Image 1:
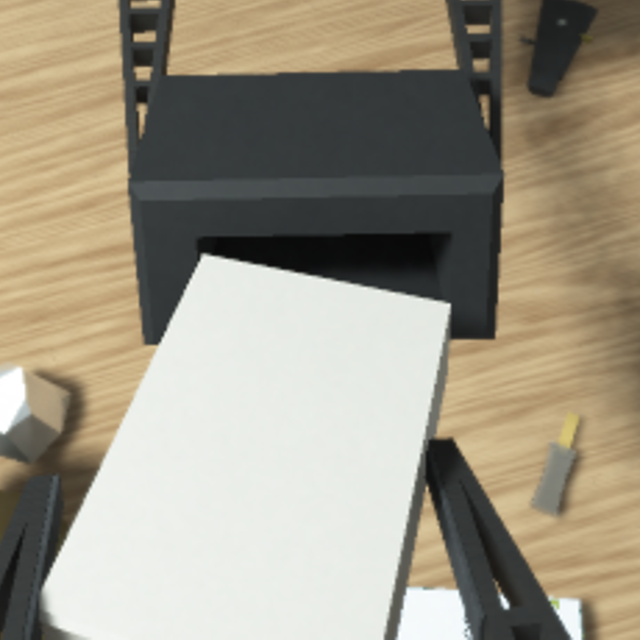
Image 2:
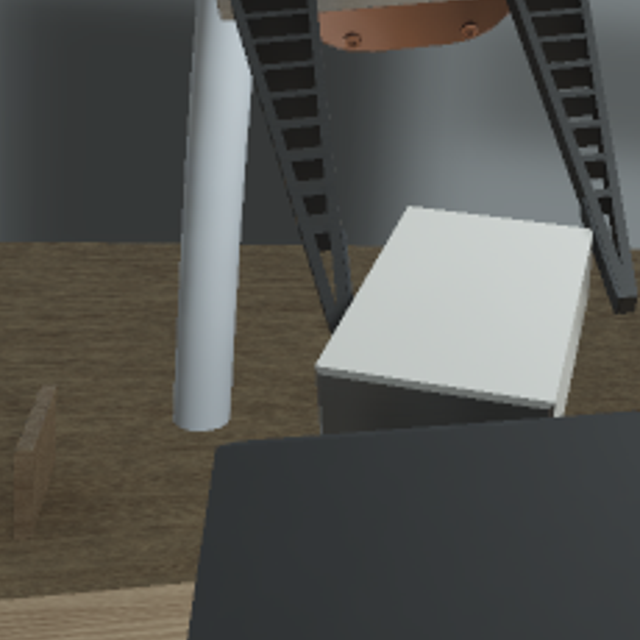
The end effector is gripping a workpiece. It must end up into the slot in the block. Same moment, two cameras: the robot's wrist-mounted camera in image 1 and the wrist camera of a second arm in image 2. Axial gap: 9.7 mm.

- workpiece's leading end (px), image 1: (325, 308)
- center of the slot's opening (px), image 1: (324, 283)
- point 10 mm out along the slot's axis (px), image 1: (326, 323)
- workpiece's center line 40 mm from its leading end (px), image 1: (242, 563)
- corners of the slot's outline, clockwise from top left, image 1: (195, 237), (452, 232), (449, 328), (202, 333)
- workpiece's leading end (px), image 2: (431, 426)
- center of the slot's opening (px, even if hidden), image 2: (434, 490)
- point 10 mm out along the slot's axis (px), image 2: (431, 435)
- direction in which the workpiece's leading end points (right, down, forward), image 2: [-0.19, 0.44, -0.88]
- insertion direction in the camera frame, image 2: [0.10, 0.64, -0.76]
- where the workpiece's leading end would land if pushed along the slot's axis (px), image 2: (433, 480)
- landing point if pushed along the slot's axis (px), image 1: (324, 270)
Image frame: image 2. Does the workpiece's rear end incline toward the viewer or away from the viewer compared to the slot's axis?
away
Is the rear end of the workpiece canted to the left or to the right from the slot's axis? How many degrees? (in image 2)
right, 17 degrees
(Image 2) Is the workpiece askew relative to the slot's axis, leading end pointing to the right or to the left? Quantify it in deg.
left, 17 degrees
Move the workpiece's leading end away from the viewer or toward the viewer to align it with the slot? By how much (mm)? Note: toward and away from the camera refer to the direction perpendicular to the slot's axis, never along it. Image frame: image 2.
away, 3 mm
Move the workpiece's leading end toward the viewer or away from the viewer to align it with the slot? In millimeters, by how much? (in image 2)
away, 3 mm
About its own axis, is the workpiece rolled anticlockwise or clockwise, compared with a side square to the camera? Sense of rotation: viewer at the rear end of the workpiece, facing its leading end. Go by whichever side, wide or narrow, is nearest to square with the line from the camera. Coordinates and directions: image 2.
clockwise
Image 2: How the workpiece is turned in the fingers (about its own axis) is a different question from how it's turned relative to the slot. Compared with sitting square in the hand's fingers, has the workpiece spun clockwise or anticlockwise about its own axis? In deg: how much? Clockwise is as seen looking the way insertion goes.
anticlockwise, 4 degrees
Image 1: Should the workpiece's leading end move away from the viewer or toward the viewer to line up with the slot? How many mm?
away, 3 mm
